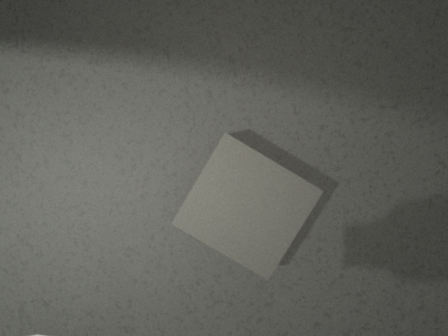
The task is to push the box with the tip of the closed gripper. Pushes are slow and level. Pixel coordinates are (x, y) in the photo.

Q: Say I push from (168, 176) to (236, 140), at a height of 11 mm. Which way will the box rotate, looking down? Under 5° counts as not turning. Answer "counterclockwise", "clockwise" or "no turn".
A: clockwise
